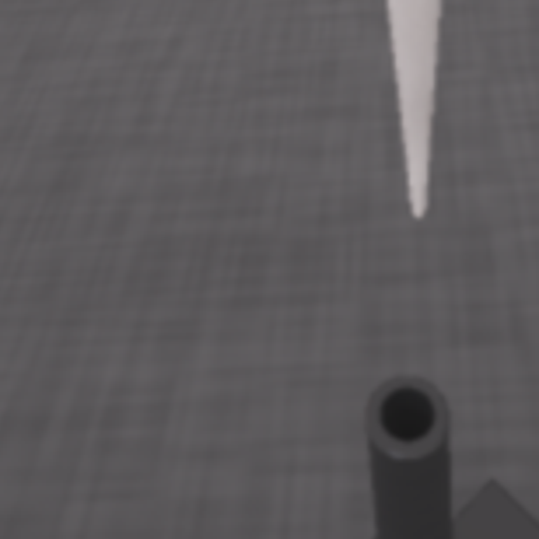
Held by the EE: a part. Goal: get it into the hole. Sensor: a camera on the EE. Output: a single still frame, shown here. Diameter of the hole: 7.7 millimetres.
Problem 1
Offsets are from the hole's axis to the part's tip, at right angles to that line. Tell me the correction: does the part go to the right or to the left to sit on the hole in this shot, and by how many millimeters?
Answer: To the left, 2.8 millimeters

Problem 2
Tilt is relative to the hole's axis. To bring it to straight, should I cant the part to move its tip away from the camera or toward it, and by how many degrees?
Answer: Tip away from the camera, 2°

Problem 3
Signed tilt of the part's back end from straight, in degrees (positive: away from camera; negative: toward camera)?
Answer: +2°

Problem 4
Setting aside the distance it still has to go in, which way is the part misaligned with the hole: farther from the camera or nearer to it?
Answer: Farther

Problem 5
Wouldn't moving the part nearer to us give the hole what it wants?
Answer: Yes

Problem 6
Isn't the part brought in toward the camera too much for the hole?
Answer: No
